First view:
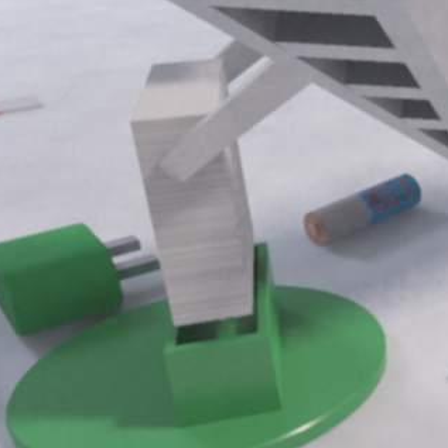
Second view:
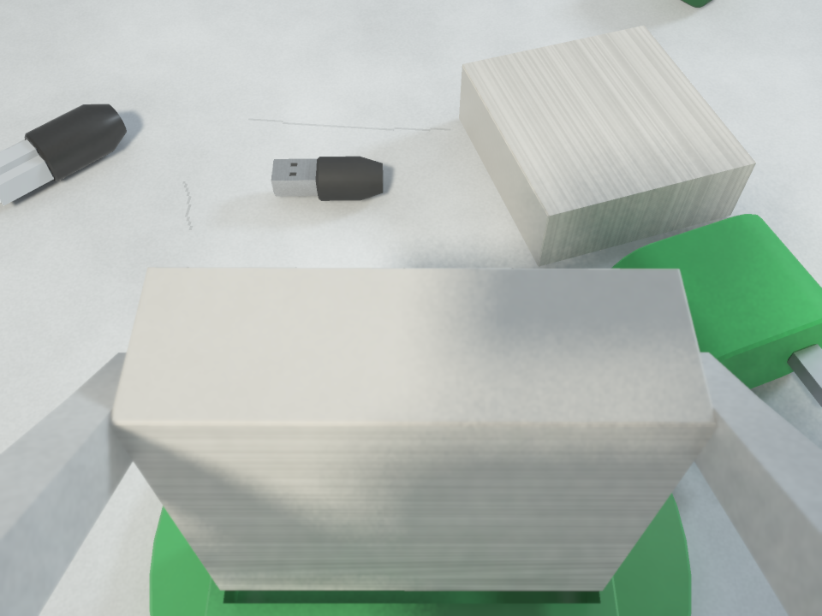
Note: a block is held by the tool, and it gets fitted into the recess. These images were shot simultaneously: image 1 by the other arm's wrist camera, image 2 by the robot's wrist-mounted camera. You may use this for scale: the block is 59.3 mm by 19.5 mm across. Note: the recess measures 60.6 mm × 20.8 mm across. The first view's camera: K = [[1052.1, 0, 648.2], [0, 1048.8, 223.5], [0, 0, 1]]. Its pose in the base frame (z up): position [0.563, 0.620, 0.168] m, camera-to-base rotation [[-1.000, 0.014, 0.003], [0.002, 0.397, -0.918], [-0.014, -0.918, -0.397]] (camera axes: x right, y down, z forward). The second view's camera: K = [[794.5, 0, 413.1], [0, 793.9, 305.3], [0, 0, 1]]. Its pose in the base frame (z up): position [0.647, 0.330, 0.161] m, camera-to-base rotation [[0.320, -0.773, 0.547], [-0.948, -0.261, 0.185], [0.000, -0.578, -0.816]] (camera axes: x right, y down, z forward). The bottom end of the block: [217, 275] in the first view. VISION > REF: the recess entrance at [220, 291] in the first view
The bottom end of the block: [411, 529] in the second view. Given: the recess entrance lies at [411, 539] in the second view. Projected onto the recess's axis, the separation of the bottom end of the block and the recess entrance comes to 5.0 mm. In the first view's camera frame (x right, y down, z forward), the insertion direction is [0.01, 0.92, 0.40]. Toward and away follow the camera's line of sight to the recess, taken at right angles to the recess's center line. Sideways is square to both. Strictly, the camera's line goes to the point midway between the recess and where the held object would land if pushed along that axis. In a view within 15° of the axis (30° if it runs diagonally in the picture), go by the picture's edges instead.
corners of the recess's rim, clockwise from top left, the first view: [188, 255], [258, 245], [257, 332], [175, 345]
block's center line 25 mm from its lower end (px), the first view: [202, 196]
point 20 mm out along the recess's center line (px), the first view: [208, 228]
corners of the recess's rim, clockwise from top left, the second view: [239, 481], [584, 481], [600, 603], [222, 603]
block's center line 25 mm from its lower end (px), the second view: [412, 466]
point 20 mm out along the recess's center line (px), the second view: [411, 493]
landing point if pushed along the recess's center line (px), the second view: [411, 540]
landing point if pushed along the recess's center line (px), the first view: [221, 291]
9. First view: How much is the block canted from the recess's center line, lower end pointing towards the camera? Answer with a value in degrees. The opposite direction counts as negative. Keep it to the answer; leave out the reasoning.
0
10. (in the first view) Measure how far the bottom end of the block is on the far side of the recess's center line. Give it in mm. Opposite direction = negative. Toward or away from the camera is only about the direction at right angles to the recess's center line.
0
